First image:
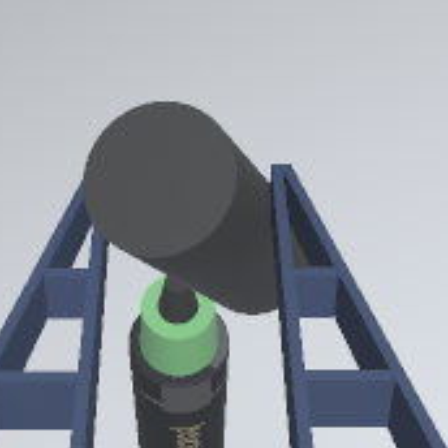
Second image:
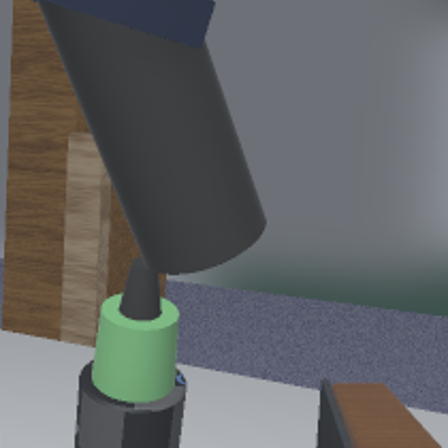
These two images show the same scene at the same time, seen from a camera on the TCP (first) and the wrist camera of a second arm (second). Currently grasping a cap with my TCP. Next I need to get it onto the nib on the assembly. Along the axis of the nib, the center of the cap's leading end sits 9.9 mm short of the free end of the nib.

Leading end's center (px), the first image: [254, 255]
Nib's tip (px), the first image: [177, 281]
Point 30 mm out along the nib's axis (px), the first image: [175, 190]
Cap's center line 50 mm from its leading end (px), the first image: [175, 191]
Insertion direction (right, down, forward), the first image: [-0.01, 0.57, 0.82]
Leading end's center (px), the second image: [204, 240]
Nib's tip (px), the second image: [144, 263]
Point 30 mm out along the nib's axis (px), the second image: [160, 101]
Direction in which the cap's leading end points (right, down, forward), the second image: [0.34, 0.86, 0.37]
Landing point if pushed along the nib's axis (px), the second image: [198, 293]
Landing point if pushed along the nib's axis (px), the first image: [252, 283]

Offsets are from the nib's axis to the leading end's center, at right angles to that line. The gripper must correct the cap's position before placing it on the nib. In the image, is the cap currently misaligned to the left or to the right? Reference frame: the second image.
To the right

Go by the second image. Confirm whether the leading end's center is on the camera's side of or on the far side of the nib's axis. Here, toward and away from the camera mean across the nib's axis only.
Camera's side

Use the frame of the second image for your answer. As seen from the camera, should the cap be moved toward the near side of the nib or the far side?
far

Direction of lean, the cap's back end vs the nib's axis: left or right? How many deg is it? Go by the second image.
Left, 25 degrees

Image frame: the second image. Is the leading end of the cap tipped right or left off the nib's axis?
Right

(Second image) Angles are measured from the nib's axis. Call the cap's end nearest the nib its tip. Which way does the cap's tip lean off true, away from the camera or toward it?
Away

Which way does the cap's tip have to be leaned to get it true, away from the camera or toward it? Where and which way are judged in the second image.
Toward

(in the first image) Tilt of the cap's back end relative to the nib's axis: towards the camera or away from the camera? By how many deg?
Towards, 21 degrees

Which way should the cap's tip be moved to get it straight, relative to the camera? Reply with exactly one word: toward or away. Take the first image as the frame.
toward
